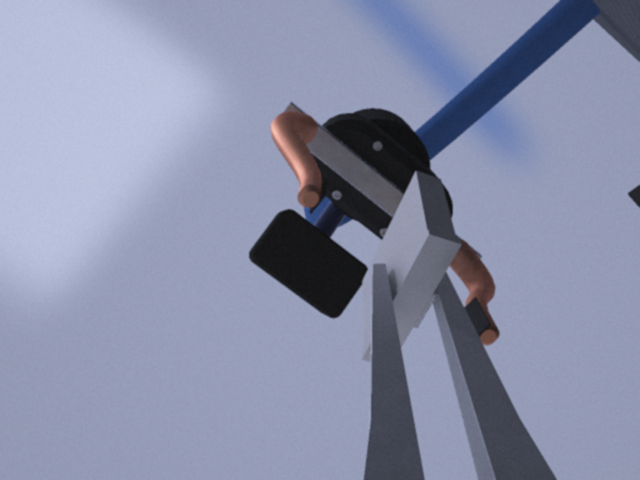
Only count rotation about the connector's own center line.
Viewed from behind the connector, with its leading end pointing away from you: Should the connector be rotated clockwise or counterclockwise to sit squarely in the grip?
Counterclockwise
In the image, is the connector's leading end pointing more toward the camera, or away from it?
Away
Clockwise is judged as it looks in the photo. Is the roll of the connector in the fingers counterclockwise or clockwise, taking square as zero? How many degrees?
Clockwise, 19°
